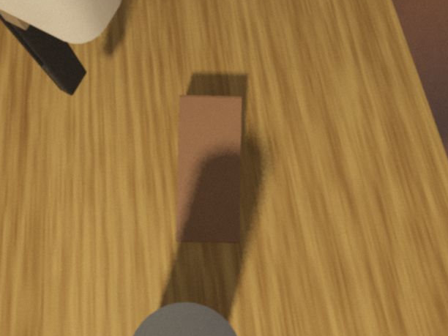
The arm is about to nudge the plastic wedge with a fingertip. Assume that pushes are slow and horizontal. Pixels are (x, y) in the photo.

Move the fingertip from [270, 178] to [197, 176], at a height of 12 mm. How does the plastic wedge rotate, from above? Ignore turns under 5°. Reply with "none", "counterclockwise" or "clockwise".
clockwise
